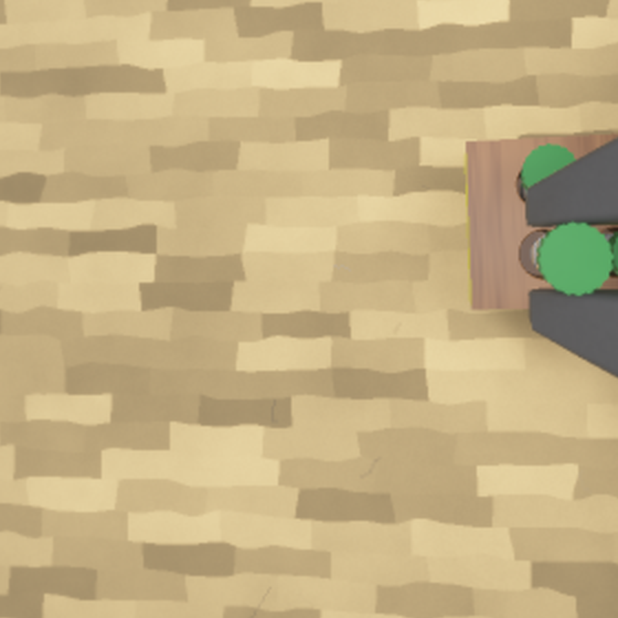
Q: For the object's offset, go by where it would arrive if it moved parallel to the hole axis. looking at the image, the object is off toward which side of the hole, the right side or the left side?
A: the right side
